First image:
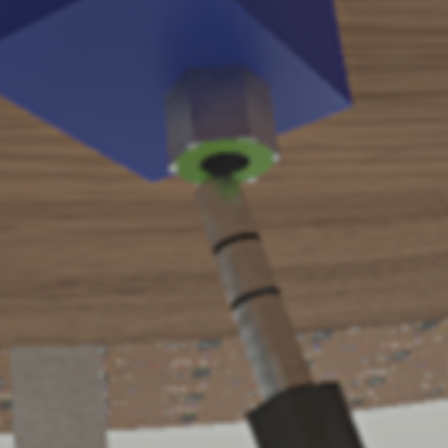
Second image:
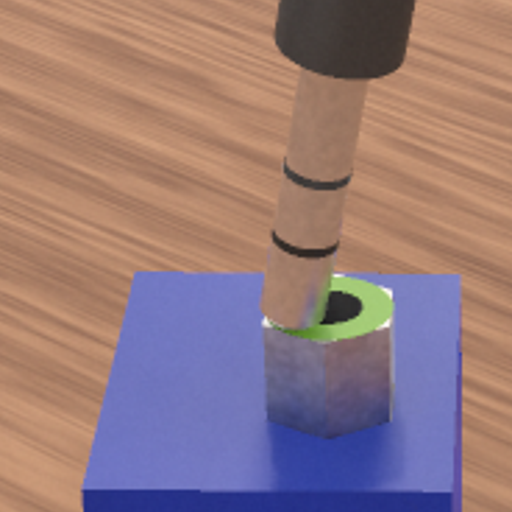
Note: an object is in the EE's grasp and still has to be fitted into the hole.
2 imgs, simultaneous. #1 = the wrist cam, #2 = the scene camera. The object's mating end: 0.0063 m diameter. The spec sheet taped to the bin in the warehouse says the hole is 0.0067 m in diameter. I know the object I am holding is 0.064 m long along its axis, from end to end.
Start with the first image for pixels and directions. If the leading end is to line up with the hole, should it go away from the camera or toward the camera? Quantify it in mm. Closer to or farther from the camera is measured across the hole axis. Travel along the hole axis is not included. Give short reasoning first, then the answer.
The first image: leading end at [214, 183], hole at [224, 163]
The second image: leading end at [290, 317], hole at [328, 307]
Let g be the gap along the axis, d the offset away from the first image's camera, and s the offset to the right in the first image
s ≈ -1.5 mm
In the first image it looks 2.4 mm out along the axis: 0.89 g + 0.45 d = 2.4
In the second image it looks -0.8 mm out along the axis: 0.87 g - 0.4 d - 0.28 s = -0.8
Solving: g = 0.5 mm, d = 4.2 mm
Answer: 4.2 mm toward

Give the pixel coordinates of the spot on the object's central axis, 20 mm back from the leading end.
[264, 324]

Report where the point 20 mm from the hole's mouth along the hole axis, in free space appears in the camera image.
[242, 316]

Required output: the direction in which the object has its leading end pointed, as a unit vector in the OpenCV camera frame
[-0.37, -0.78, 0.51]

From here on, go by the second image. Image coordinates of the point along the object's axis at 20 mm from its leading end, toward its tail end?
[322, 139]

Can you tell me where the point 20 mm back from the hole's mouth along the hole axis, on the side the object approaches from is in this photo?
[323, 118]

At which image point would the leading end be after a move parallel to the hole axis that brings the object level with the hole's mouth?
[291, 322]

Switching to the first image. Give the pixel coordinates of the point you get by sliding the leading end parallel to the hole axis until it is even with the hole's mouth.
[214, 179]
